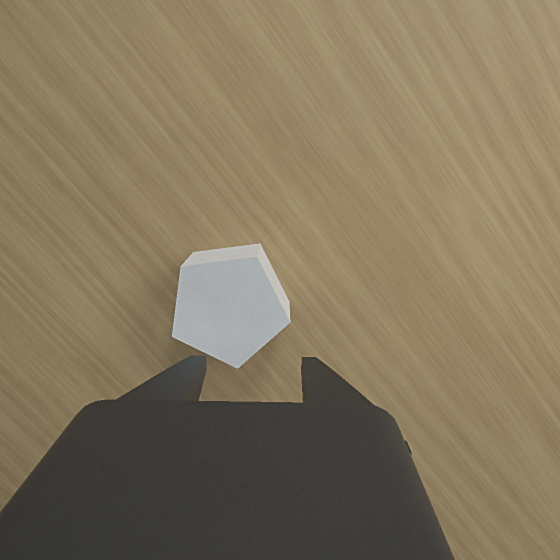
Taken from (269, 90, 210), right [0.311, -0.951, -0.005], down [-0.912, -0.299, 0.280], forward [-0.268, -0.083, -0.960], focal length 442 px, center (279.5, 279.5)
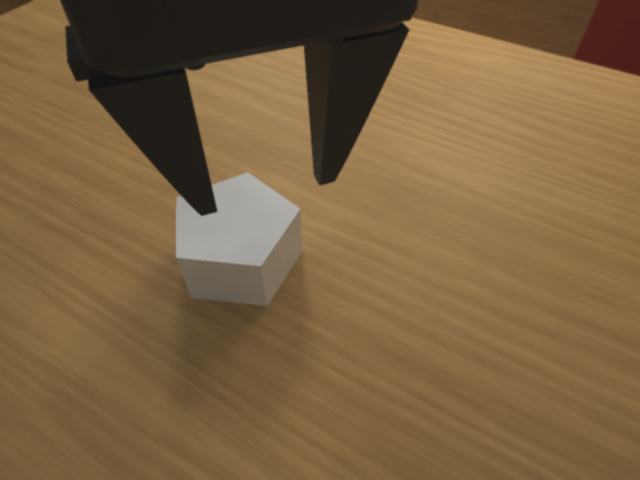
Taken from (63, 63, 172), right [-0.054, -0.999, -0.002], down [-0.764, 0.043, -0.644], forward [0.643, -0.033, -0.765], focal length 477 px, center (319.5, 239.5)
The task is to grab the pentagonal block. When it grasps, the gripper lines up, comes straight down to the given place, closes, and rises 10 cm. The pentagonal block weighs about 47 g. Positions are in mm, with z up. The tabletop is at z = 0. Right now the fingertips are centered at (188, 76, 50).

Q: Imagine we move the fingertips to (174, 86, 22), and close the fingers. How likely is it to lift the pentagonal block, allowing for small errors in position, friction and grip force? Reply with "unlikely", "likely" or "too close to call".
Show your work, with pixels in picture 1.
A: Open fingertips: (187, 354) and (268, 355)
Their height above the table: 22 mm
Way in: clear.
The fingers overlap it by 6 mm from their tips.
They only catch its edge, so the first finger pushes it aside.
Answer: unlikely

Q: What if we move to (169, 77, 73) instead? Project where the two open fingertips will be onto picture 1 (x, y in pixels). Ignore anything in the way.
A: (178, 436) and (283, 438)

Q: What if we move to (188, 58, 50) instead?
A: (247, 374) and (341, 375)

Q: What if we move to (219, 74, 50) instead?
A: (230, 295) and (330, 296)

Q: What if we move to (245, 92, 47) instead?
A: (206, 215) and (309, 217)

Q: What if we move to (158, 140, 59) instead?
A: (20, 394) and (119, 396)
